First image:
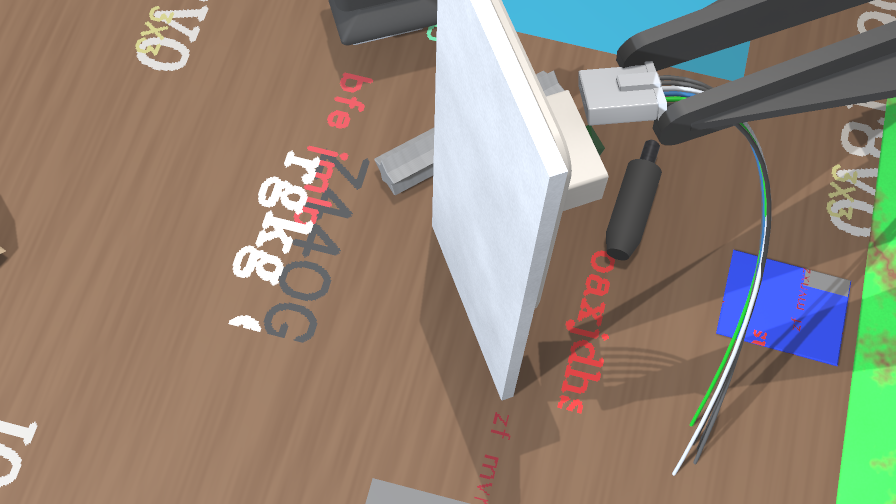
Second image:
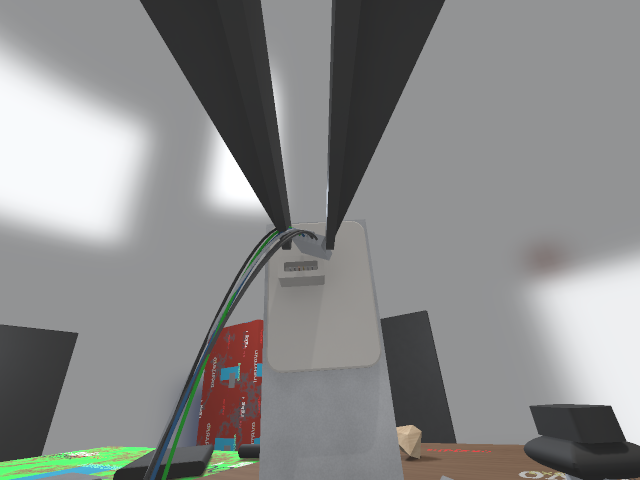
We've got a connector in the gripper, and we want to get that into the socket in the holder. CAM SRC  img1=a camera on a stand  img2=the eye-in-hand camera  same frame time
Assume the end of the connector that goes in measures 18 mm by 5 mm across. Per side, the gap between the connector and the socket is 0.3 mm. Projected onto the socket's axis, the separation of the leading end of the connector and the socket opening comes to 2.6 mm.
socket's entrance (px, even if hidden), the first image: (584, 144)
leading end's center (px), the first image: (583, 97)
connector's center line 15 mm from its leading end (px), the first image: (644, 92)
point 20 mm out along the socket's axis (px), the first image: (658, 120)
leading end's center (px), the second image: (316, 252)
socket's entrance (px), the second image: (300, 266)
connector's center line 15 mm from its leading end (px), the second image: (308, 239)
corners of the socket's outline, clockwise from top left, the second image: (284, 262), (317, 260), (317, 269), (284, 271)
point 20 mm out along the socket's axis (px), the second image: (298, 250)
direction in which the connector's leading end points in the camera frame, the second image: [0.28, 0.48, 0.83]
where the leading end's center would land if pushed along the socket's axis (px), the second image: (316, 254)
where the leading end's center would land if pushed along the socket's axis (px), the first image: (573, 100)
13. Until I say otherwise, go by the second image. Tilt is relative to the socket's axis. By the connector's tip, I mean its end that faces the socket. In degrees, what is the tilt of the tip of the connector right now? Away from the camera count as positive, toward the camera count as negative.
-4°
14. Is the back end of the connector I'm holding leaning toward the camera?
No.
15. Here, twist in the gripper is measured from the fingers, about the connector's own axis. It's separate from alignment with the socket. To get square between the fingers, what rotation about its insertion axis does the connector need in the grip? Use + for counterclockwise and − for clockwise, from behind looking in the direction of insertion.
24°
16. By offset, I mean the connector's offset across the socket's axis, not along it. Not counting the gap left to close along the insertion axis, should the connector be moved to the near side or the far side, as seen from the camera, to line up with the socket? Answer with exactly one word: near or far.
near
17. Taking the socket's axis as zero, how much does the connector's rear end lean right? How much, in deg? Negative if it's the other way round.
-16
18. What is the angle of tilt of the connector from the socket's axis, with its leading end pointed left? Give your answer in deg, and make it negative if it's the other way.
-16
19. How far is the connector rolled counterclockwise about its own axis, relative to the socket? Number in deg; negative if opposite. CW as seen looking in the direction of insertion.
-27
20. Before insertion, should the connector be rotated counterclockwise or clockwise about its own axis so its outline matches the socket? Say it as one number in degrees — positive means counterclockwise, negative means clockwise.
27
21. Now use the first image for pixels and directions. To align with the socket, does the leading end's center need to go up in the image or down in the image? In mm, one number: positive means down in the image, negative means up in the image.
11
